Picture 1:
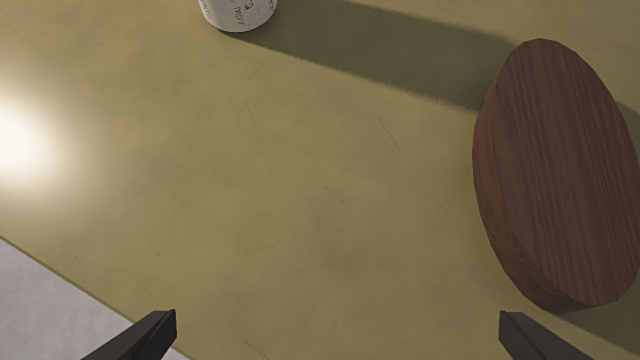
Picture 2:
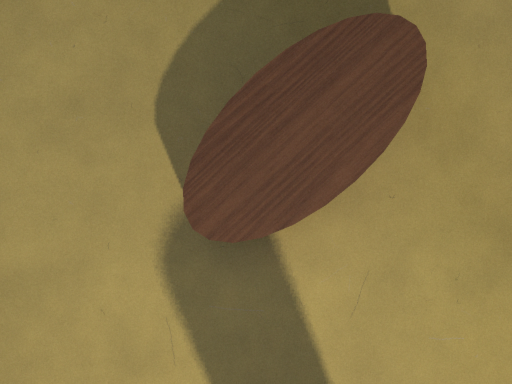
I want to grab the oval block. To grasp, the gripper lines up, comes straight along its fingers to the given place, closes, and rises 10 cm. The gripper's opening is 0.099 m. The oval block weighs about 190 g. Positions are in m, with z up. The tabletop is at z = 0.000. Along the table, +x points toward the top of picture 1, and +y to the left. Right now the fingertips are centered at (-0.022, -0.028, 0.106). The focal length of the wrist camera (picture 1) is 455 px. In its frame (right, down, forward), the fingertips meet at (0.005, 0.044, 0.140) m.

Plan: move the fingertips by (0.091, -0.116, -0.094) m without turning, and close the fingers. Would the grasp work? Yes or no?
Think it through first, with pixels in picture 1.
Open fingertips: (450, 169) and (628, 169)
Their height above the table: 0.011 m
Way in: clear.
The fingers overlap it by 0.032 m from their tips.
Width at the pads: 0.071 m
Once gripped, the pads press on it head-on.
Weight: about 190 g
Center of mass: (549, 170)
The pads can hold that.
Answer: Yes

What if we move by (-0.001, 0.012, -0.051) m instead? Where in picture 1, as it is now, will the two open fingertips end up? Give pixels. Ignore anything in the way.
(188, 336) and (428, 337)
